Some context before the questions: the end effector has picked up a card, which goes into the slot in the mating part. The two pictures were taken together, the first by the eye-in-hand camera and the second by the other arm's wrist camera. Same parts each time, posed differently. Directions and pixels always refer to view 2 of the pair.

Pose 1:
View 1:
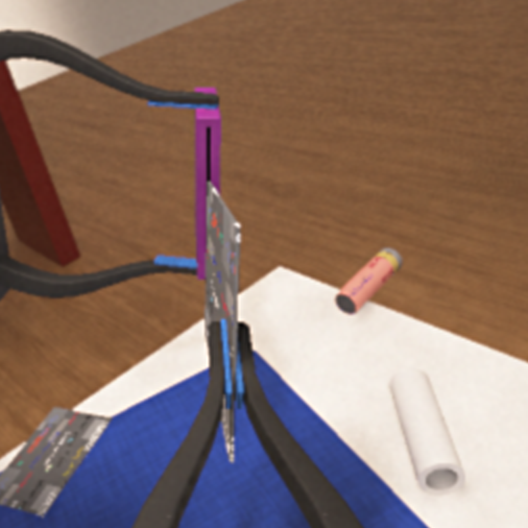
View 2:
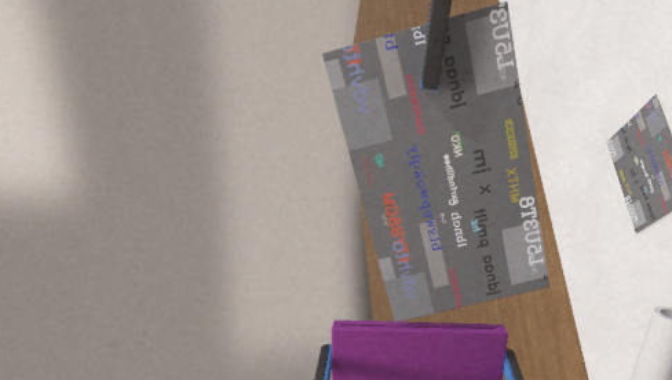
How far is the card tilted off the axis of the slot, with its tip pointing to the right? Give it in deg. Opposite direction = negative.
16
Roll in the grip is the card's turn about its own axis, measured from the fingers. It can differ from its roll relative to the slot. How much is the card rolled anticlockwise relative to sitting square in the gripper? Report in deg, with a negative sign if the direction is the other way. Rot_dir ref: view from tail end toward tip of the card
0
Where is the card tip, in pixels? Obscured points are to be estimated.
(471, 304)

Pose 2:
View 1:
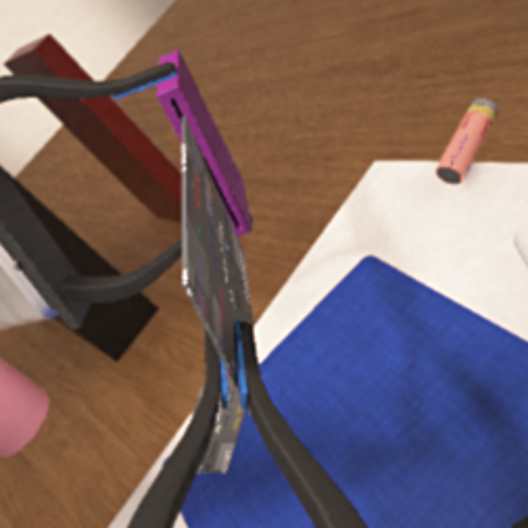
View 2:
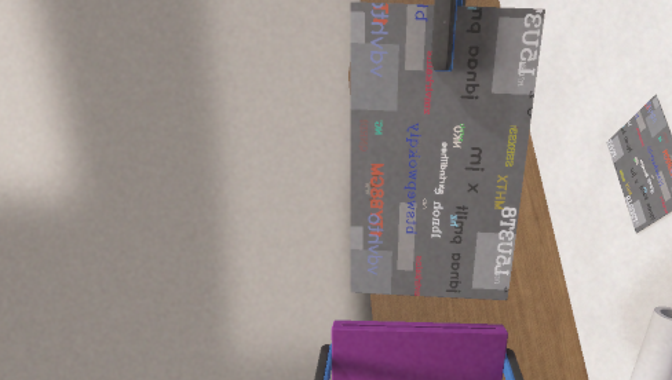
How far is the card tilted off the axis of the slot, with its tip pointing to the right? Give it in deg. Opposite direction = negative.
0
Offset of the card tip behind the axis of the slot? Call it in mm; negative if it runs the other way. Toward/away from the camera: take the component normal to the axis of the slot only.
1.3
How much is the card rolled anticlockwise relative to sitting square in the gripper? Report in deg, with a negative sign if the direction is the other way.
23
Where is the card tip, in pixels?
(428, 296)

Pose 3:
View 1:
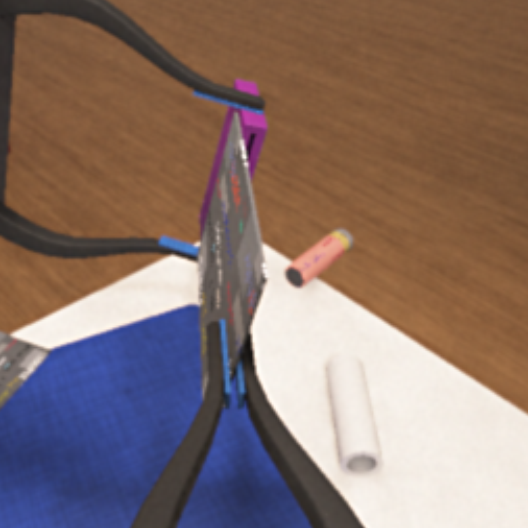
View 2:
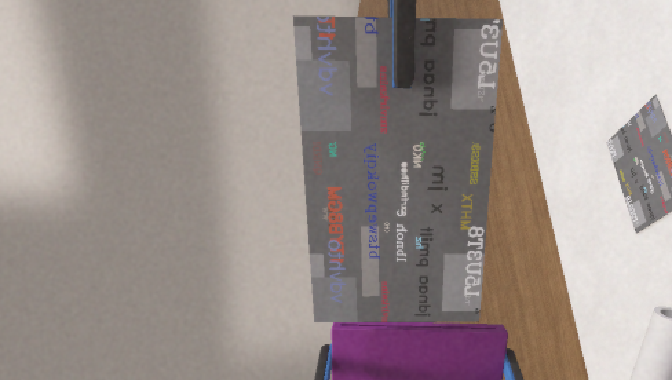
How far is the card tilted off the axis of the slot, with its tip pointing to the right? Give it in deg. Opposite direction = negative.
2
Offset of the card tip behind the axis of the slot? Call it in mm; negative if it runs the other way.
-8.7
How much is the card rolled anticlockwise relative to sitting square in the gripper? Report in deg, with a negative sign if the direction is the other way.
-11
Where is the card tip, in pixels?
(397, 321)

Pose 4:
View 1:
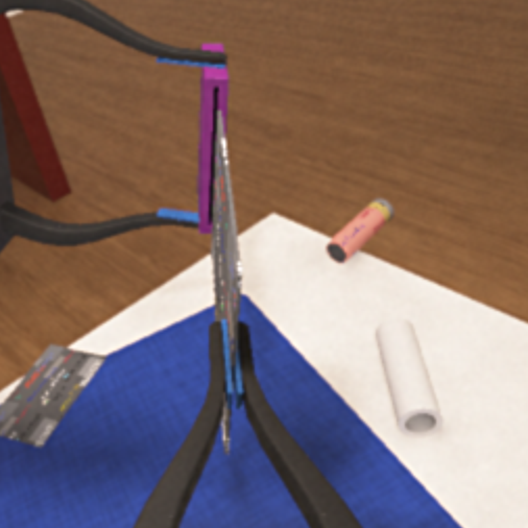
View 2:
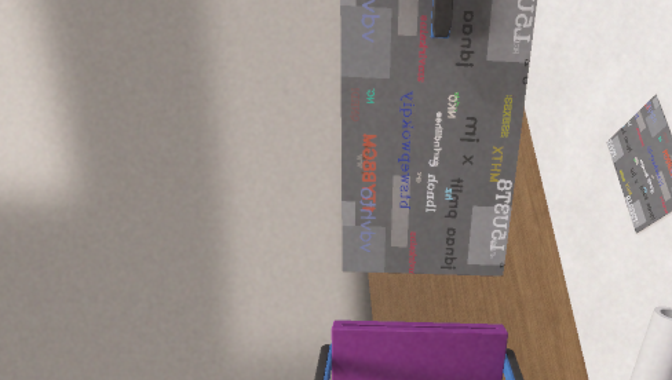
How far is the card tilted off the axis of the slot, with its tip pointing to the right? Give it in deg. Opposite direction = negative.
0
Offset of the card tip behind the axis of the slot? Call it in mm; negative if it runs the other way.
0.0
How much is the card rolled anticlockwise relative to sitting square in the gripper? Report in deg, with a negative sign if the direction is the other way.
0
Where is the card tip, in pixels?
(423, 273)

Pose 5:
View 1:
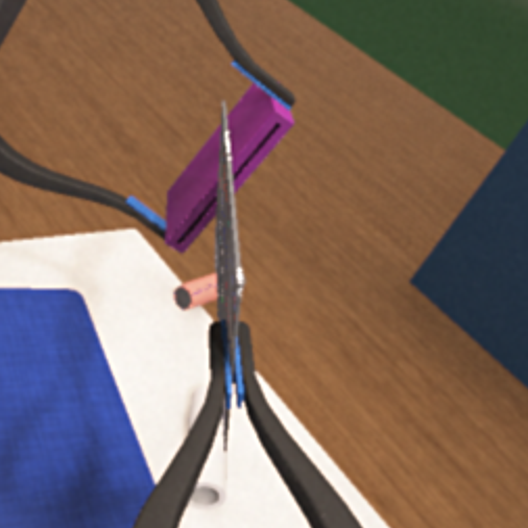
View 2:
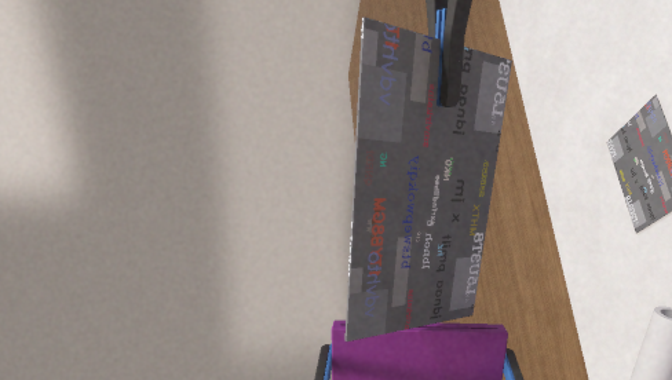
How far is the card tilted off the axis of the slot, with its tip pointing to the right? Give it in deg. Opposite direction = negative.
-3
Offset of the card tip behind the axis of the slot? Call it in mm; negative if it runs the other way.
-4.5
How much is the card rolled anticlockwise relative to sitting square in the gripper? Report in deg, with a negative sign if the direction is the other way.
0
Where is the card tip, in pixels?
(415, 327)

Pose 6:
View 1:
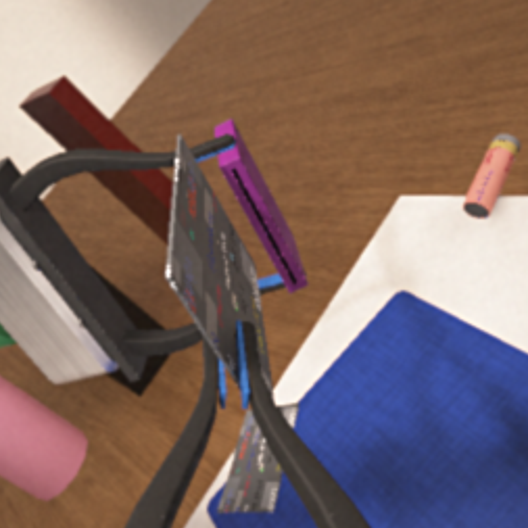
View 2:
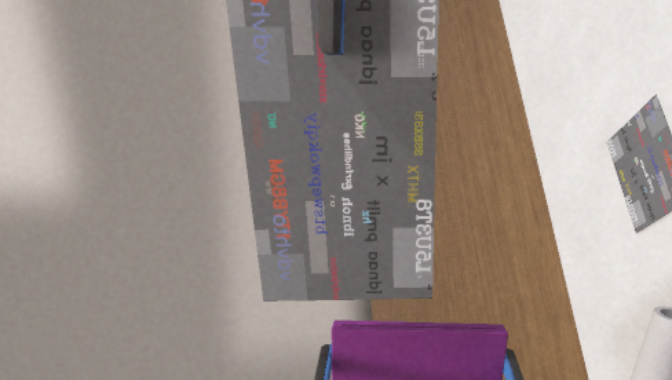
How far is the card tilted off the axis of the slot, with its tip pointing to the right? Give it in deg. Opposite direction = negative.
3
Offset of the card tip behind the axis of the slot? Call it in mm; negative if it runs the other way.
-8.2
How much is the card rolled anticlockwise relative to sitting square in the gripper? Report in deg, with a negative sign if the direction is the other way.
30
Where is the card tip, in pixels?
(348, 299)
